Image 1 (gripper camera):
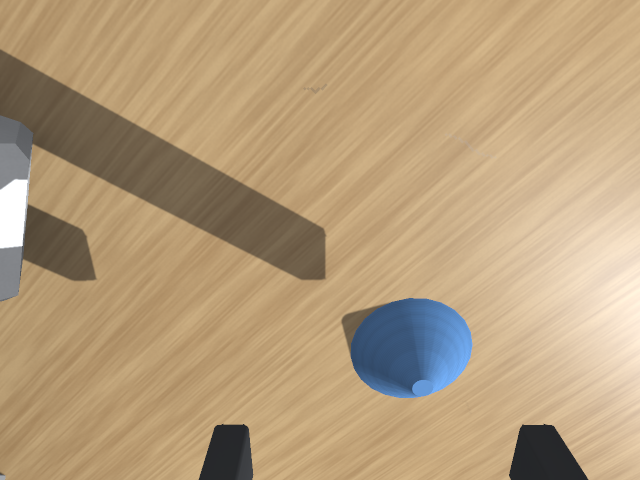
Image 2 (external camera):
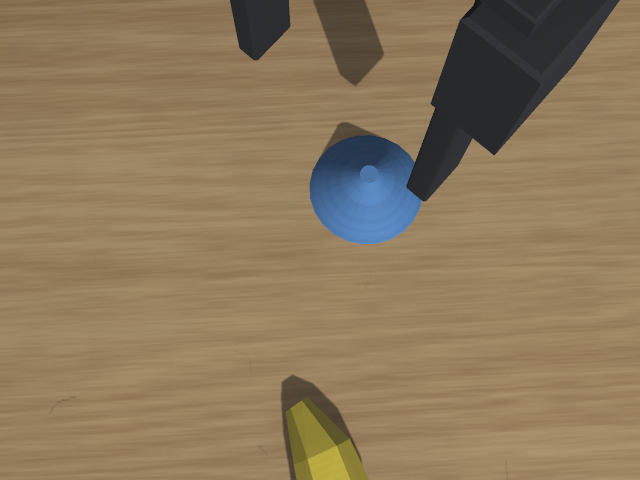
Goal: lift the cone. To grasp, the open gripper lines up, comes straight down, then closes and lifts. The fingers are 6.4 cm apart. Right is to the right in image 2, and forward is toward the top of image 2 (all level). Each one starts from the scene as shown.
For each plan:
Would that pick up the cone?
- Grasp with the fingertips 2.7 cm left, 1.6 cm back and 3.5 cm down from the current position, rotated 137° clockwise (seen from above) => No
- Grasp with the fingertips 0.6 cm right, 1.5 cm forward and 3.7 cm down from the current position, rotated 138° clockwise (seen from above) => No
